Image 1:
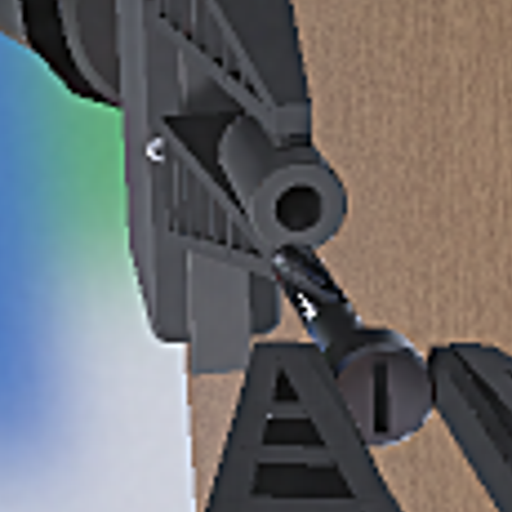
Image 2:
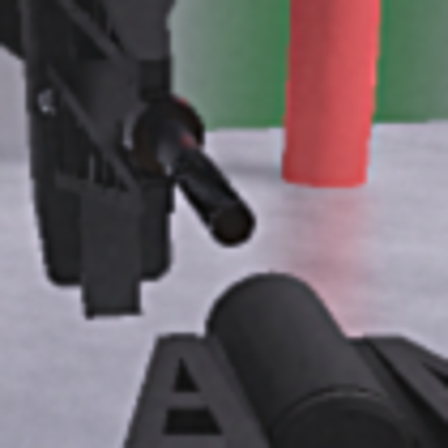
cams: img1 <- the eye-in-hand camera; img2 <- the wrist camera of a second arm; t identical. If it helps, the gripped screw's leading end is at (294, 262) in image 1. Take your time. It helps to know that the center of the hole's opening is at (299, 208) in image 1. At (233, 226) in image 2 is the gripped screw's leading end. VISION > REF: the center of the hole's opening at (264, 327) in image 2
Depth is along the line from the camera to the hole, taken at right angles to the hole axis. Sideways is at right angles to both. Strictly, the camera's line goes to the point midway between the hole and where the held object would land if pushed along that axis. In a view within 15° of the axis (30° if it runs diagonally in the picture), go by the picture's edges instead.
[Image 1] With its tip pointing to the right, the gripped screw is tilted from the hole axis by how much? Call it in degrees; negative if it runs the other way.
-1
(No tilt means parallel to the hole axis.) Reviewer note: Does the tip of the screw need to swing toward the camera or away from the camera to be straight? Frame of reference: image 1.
The tip needs to swing 2° toward the camera.
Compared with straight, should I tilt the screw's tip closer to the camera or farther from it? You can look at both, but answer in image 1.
Closer to the camera.
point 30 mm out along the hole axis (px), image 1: (346, 283)
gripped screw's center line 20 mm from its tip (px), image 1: (327, 315)
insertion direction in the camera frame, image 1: [0.00, -0.39, 0.92]
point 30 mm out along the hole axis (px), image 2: (212, 234)
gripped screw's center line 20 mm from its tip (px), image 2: (197, 177)
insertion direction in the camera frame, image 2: [0.02, 0.39, -0.92]
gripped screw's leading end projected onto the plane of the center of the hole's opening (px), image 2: (272, 289)
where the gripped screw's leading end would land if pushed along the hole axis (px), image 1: (266, 213)
